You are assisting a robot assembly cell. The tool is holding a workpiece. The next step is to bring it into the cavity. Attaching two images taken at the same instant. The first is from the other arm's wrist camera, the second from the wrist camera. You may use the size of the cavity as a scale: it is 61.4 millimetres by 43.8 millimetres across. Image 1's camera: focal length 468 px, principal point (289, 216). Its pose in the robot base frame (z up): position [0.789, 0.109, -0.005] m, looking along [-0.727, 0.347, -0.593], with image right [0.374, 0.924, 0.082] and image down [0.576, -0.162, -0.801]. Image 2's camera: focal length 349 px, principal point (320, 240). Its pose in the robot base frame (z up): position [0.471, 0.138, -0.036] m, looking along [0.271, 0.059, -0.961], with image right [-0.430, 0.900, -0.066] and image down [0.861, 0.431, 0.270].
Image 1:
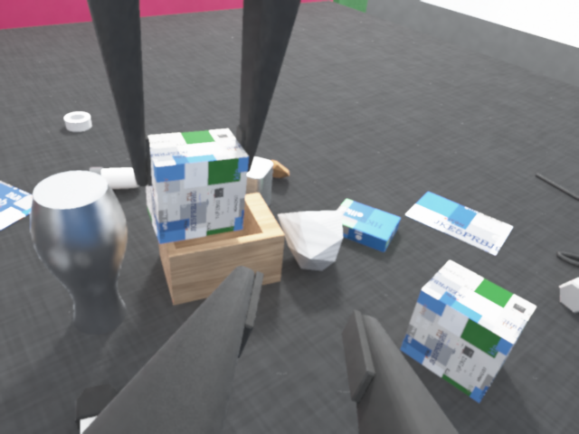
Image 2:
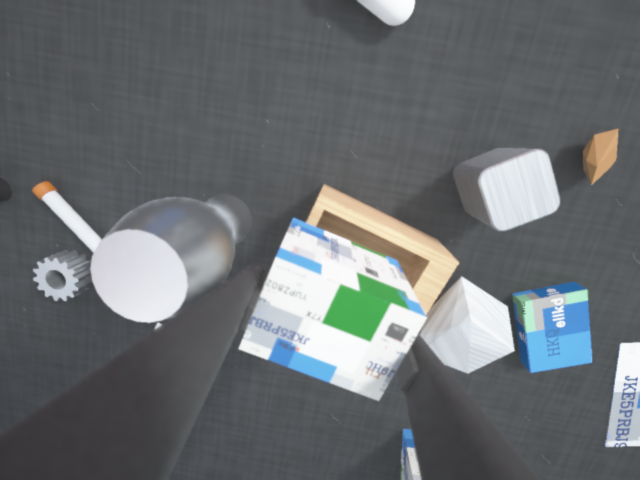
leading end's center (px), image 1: (194, 219)
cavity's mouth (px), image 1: (212, 222)
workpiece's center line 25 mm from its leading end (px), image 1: (194, 189)
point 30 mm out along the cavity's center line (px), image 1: (212, 187)
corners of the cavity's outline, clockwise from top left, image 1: (163, 211), (244, 199), (263, 232), (175, 249)
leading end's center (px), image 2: (330, 272)
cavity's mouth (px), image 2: (358, 270)
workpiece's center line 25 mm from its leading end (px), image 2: (330, 294)
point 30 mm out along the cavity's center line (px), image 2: (360, 294)
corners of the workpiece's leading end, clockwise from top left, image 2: (293, 217), (397, 260), (364, 322), (266, 284)
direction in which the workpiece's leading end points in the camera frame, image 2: [0.03, -0.29, 0.96]
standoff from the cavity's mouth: 8 mm
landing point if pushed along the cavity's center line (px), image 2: (331, 267)
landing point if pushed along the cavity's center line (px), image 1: (195, 229)
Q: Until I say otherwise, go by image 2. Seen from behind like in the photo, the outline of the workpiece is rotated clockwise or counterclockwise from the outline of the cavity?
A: counterclockwise
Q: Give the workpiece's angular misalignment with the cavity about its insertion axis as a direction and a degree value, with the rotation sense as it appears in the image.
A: anticlockwise 3 deg
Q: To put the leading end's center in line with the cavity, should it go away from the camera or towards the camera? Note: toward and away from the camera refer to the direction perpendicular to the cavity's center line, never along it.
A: away
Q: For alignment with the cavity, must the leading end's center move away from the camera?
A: yes
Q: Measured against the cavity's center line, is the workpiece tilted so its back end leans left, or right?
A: right
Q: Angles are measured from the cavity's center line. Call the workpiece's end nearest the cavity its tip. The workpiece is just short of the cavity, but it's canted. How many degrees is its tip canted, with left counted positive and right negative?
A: +2°
